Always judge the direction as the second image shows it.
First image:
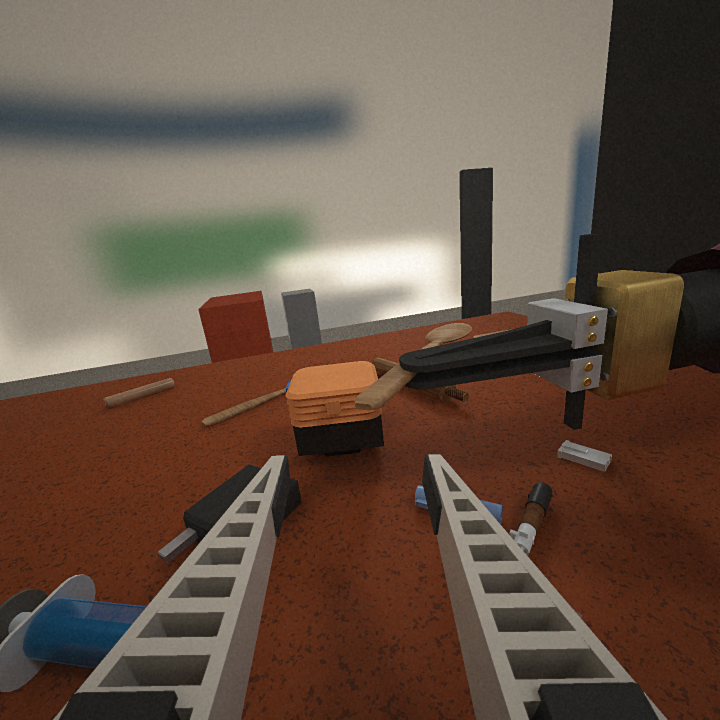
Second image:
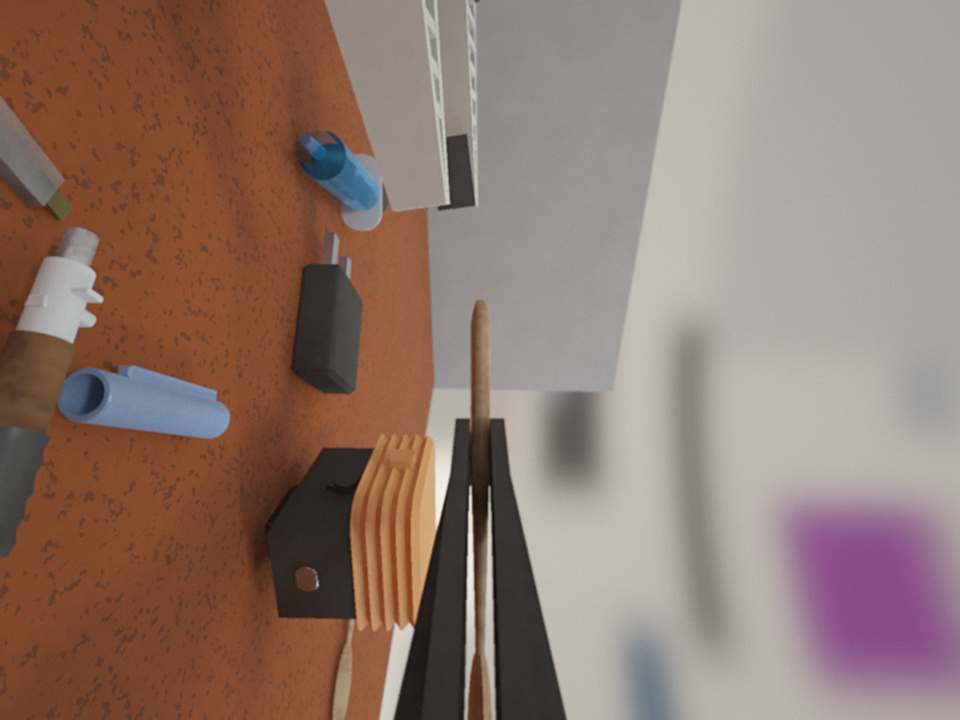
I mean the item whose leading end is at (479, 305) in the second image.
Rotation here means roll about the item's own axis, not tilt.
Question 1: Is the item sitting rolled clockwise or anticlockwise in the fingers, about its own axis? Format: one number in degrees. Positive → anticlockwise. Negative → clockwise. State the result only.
-4
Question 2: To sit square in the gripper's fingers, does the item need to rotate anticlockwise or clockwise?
anticlockwise
